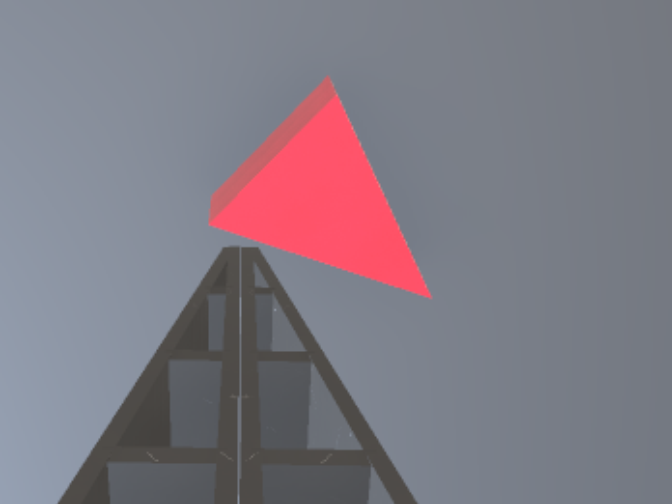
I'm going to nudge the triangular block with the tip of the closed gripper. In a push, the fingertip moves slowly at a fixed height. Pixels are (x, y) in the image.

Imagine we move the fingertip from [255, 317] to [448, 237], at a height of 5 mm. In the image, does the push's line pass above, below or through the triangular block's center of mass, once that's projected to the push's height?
Below it

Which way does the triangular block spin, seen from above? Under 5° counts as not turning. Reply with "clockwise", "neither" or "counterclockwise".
counterclockwise
